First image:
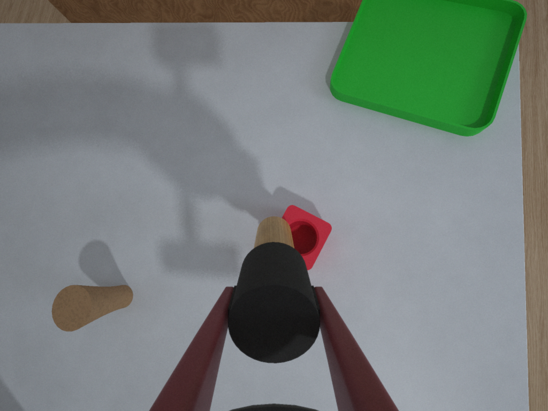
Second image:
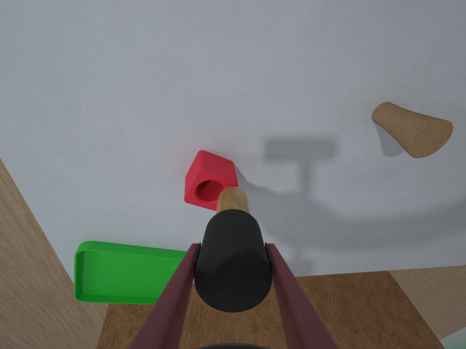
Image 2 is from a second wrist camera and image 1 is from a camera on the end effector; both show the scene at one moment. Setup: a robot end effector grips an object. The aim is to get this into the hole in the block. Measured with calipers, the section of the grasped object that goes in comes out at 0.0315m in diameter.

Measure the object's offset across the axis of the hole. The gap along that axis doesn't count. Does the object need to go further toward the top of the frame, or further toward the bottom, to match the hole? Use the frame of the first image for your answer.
Further toward the bottom
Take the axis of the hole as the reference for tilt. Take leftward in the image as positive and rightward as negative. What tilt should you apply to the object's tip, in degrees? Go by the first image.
-7°
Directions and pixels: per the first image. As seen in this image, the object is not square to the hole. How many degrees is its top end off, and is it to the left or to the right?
7 degrees, to the right
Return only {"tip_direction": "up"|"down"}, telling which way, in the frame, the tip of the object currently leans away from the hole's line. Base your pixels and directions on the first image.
{"tip_direction": "up"}
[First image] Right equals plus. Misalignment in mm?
-23.9 mm
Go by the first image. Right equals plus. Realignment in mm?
23.9 mm
